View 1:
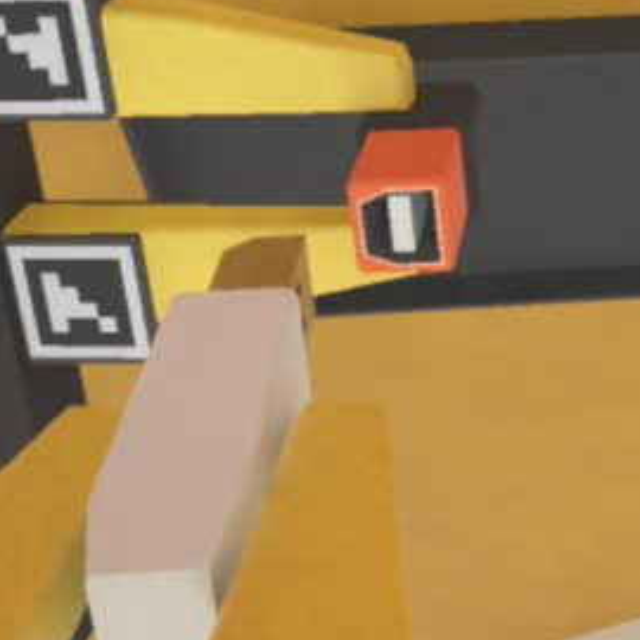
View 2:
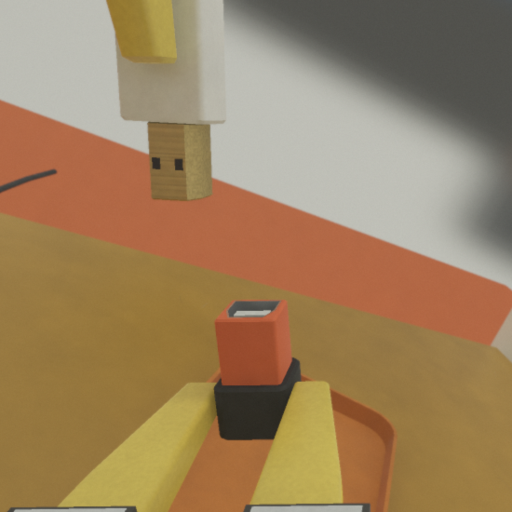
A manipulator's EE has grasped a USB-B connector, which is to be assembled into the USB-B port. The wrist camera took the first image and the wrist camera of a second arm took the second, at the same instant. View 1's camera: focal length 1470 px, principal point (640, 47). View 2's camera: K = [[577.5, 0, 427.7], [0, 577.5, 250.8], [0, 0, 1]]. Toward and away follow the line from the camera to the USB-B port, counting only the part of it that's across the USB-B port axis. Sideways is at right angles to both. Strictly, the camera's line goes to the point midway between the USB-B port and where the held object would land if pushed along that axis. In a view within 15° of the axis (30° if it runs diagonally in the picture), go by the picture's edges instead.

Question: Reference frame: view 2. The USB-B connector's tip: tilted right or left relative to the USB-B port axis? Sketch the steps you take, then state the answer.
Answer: Tip at (179, 197)
20 mm back along its center line: (173, 69)
If it were straight, that would be at (162, 68)
The difference has a component of 10.6 px right
At about 7.05 px/mm, that's 10.6 / 7.05 = 1.5 mm
Its rear end leans asin(1.5 / 20) = 4° that way, so its tip points left
Answer: left
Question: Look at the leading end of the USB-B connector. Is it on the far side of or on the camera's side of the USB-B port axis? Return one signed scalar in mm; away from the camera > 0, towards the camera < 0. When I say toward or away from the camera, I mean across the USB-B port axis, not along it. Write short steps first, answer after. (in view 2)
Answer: View 2: tip at (179, 197), USB-B port at (252, 309)
View 1: tip at (269, 274), USB-B port at (400, 227)
Let g be the gap along the axis, d the offset away from view 2's camera, and s the offset to the right in view 2
s ≈ -9.7 mm
In view 2 it looks 19.4 mm out along the axis: 0.93 g + 0.36 d + 0.02 s = 19.4
In view 1 it looks 7.2 mm out along the axis: 0.48 g - 0.59 d + 0.65 s = 7.2
Solving: g = 22.8 mm, d = -4.4 mm
Answer: -4.4
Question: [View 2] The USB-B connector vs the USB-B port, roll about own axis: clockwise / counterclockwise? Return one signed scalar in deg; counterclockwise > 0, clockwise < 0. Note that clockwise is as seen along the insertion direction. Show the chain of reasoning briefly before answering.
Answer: Across its tip, its midline runs from (155, 196) to (204, 198)
Matched to the USB-B port, that would run from (154, 196) to (204, 198)
So it's rolled about 2° clockwise
Answer: -2
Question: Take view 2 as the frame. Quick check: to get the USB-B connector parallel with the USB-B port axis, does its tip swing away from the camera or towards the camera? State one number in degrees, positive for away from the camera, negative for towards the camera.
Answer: +2
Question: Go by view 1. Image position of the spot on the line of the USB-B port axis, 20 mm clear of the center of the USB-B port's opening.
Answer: (367, 328)
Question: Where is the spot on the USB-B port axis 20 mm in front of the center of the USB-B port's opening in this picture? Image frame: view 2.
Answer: (241, 203)
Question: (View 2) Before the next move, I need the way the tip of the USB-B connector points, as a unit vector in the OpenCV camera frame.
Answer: [-0.05, 0.97, 0.23]
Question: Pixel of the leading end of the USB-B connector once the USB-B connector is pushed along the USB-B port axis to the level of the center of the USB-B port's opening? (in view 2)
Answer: (196, 325)
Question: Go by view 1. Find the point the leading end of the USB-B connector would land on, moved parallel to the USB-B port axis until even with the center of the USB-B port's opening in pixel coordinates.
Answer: (320, 165)
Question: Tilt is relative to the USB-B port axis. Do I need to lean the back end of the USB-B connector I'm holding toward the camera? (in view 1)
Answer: Yes.
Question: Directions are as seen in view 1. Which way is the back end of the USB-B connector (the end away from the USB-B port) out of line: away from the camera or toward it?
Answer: Away from the camera
